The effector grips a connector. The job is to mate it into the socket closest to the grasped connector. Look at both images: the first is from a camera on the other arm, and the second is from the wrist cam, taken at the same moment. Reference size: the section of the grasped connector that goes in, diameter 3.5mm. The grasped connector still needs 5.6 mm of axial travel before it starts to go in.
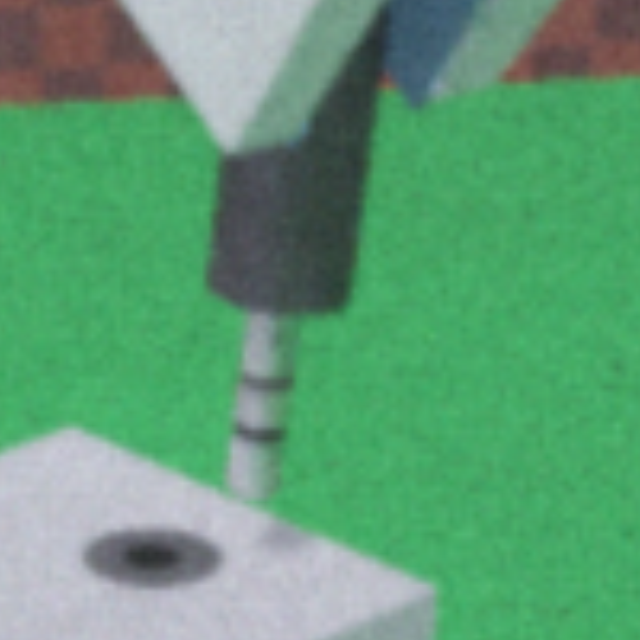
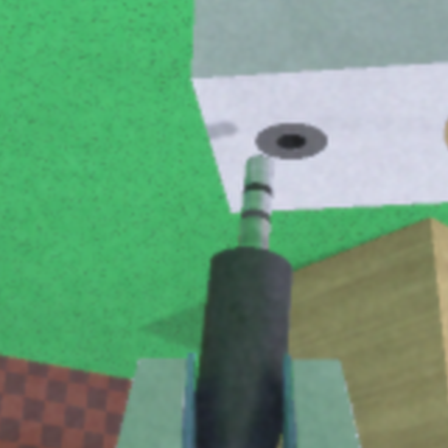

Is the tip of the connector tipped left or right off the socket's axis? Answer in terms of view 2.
right

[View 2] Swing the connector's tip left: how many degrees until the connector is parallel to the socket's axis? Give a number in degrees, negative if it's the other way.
+4

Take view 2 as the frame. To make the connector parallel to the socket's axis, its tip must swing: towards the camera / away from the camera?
towards

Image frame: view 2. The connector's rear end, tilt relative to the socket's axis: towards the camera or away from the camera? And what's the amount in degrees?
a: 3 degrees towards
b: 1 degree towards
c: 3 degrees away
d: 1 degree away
a

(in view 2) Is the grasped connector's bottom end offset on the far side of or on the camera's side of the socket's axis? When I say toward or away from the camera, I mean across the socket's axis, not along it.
camera's side
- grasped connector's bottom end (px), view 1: x=252, y=492
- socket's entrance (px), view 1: x=152, y=557
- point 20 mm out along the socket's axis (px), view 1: x=157, y=272
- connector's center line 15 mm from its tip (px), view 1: x=280, y=274
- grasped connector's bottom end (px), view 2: x=260, y=159
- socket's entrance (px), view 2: x=291, y=141
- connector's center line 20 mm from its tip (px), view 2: x=246, y=317
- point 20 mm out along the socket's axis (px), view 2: x=294, y=291
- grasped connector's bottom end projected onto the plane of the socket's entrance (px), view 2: x=260, y=119
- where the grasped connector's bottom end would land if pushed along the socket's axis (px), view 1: x=249, y=571
